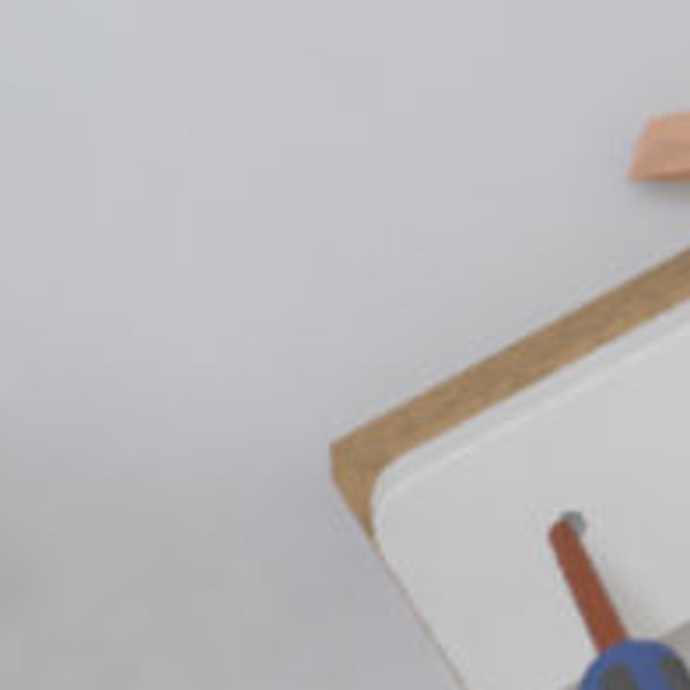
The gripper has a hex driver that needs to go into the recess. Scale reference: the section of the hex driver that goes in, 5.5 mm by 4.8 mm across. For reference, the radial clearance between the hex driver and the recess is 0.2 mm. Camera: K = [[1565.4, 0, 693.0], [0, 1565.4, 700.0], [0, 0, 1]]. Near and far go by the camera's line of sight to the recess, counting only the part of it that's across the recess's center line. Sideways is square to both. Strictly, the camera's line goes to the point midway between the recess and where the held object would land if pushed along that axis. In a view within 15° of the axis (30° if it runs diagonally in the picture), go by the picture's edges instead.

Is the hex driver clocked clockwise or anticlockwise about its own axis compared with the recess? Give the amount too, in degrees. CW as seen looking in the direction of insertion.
Can't tell exactly from this view: probably between 5 degrees clockwise and 23 degrees anticlockwise. A closer look or another angle would help.
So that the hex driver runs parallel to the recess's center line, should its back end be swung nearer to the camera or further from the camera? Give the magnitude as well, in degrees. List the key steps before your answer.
Tip at [561, 534]
50 mm back along its center line: [615, 650]
If it were straight, that would be at [610, 641]
The difference has a component of 11.2 px further from the camera
At about 6.24 px/mm, that's 11.2 / 6.24 = 1.8 mm
Its back end leans asin(1.8 / 50) = 2° that way, so its tip points nearer to the camera
Final answer: 2 degrees nearer
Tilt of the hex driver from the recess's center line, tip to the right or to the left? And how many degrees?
0 degrees
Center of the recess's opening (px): [571, 526]
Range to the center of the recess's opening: 27.7 cm
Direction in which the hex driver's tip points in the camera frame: [-0.23, -0.43, 0.87]
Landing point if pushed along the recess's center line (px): [560, 531]
